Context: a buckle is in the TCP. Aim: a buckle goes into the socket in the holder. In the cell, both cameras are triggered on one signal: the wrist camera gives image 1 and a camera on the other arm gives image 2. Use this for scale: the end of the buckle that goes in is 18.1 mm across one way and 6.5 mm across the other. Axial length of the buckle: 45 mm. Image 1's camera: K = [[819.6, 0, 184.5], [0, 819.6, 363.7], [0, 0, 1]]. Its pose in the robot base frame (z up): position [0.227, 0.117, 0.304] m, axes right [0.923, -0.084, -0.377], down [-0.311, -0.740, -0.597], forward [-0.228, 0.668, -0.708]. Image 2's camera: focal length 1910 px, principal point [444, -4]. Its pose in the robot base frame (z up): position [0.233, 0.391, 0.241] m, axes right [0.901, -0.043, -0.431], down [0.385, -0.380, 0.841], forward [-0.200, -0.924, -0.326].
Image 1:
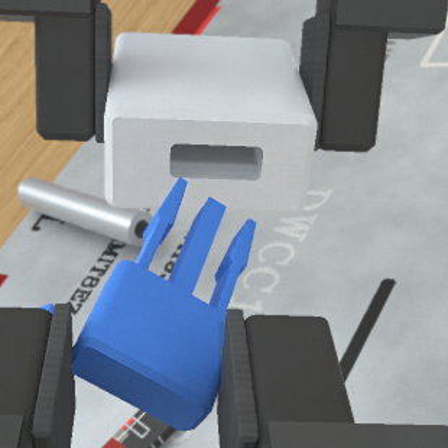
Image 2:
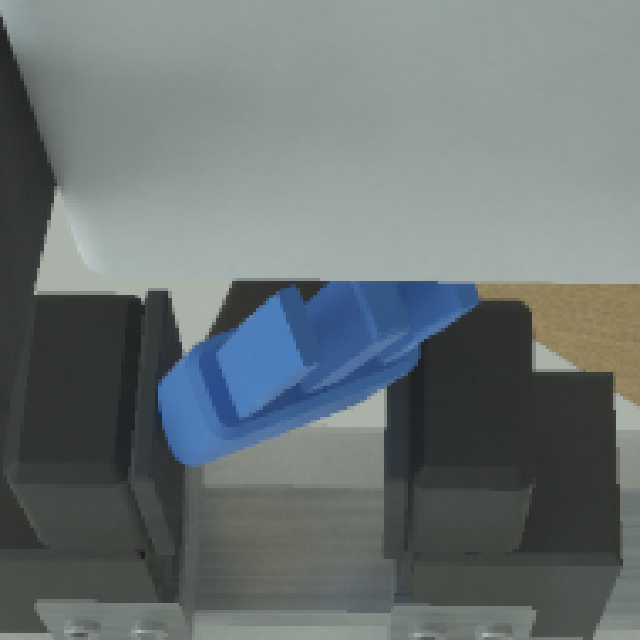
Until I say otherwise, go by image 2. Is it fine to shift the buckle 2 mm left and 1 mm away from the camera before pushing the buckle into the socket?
Not yet. That move goes the wrong way. Tilt the buckle's rear end 16 degrees right and 9 degrees towards the camera, pivoting on its tip. Roll it 25 degrees counterclockwise, as seen from its rear end. Move the buckle 2 mm right and 1 mm away from the camera. Then guide it straight in.

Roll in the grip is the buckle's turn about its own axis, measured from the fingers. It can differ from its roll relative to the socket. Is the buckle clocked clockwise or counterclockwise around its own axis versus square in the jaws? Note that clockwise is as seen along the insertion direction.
Clockwise
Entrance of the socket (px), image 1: [216, 162]
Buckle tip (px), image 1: [210, 211]
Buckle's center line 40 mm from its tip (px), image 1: [146, 368]
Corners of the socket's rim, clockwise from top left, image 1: [170, 143], [264, 147], [260, 180], [169, 177]
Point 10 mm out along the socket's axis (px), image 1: [218, 184]
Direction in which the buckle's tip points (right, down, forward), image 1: [0.26, -0.71, 0.66]
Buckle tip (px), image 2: [380, 296]
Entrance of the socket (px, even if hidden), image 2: [413, 154]
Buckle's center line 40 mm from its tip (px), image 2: [272, 383]
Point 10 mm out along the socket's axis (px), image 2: [411, 213]
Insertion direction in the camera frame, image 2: [0.03, -0.52, -0.85]
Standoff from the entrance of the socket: 24 mm
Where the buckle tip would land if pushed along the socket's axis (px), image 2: [381, 169]
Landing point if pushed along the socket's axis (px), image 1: [205, 156]
